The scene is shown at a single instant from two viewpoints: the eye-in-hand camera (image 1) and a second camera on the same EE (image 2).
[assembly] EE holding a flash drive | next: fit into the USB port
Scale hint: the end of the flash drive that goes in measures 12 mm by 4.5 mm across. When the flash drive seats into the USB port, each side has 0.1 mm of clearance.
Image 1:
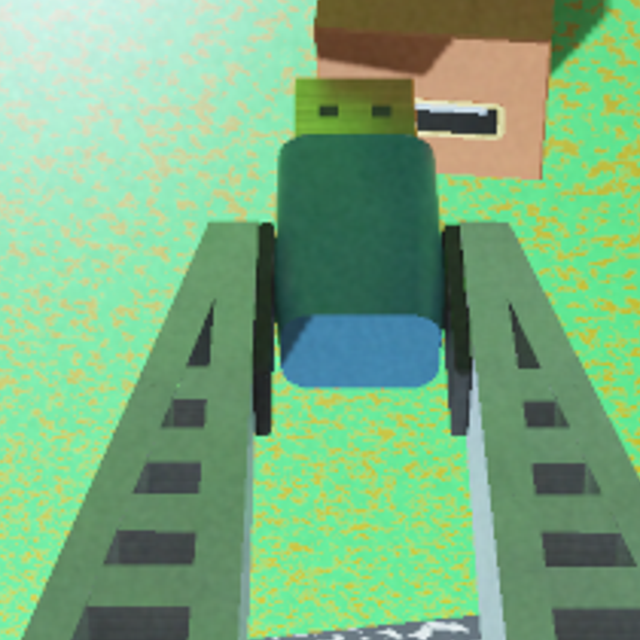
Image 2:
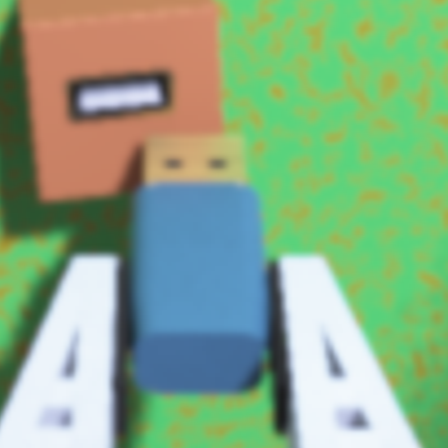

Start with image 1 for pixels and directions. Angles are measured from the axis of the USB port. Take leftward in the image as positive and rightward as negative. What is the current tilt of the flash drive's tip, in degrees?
6.3°
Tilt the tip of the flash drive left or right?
Right
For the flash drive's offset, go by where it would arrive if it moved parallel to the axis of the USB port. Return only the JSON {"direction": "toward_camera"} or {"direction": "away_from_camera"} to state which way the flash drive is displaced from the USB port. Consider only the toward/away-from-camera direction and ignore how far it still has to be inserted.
{"direction": "toward_camera"}
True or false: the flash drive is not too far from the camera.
True
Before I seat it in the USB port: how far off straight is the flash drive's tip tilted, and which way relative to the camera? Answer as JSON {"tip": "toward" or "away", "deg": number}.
{"tip": "away", "deg": 13.8}
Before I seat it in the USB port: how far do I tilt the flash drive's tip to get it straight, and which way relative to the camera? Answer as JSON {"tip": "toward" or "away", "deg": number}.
{"tip": "toward", "deg": 13.8}
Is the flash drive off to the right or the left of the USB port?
It's off to the left.
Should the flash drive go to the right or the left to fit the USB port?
It should go to the right.
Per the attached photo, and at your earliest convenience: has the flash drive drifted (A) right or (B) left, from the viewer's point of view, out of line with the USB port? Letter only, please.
B
